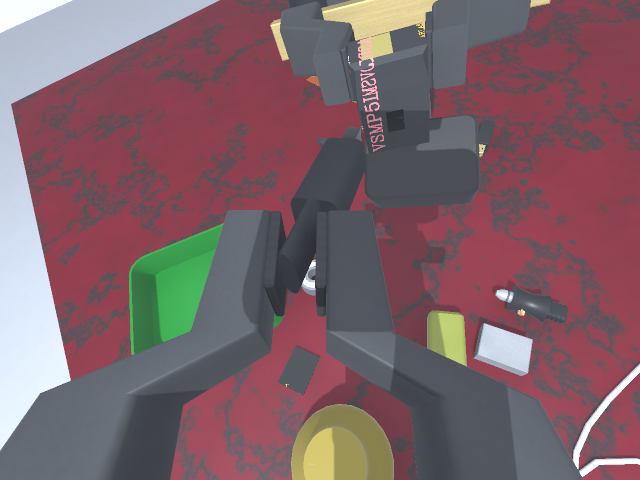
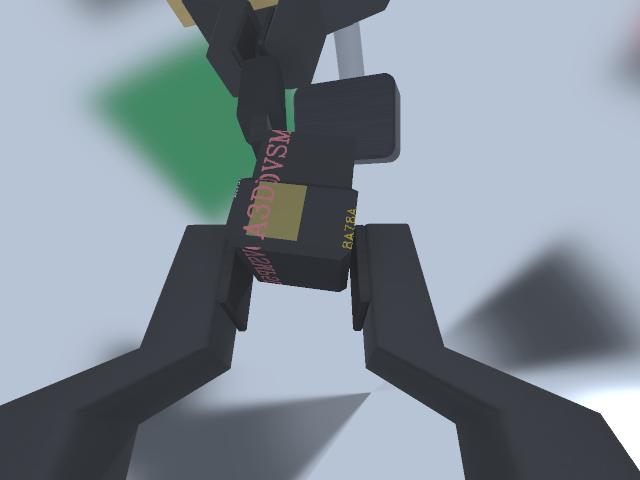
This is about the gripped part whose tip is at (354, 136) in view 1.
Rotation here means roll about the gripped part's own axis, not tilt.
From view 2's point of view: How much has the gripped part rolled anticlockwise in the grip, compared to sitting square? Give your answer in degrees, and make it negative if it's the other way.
-7.4
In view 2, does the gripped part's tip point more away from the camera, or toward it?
Toward
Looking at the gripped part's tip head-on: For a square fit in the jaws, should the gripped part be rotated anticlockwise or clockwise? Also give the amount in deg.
7.4° anticlockwise
